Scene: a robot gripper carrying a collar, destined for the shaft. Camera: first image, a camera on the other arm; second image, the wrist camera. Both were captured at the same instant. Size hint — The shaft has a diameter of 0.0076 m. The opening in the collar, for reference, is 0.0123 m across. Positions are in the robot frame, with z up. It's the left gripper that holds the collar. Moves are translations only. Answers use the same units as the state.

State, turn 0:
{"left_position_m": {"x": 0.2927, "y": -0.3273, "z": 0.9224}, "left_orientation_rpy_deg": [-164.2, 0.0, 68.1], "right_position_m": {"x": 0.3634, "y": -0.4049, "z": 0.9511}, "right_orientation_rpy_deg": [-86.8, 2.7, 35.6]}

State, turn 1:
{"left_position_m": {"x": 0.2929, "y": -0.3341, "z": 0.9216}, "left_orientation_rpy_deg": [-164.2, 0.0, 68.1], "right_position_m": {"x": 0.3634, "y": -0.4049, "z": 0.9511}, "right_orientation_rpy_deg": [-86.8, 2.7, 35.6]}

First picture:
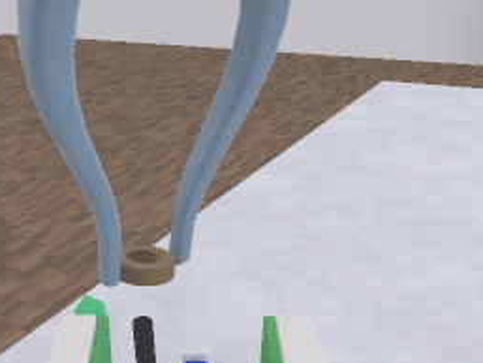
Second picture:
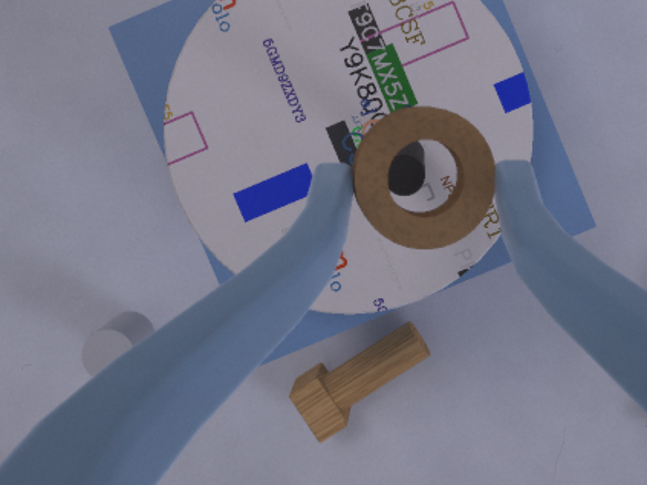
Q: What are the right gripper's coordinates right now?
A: {"x": 0.3634, "y": -0.4049, "z": 0.9511}

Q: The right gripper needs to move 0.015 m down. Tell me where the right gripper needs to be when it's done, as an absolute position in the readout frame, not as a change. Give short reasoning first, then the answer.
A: Now at {"x": 0.3634, "y": -0.4049, "z": 0.9511}
Move by {"x": 0.0000, "y": 0.0000, "z": -0.0150}
x: 0.3634 + 0.0000 = 0.3634
y: -0.4049 + 0.0000 = -0.4049
z: 0.9511 - 0.0150 = 0.9361
Answer: {"x": 0.3634, "y": -0.4049, "z": 0.9361}
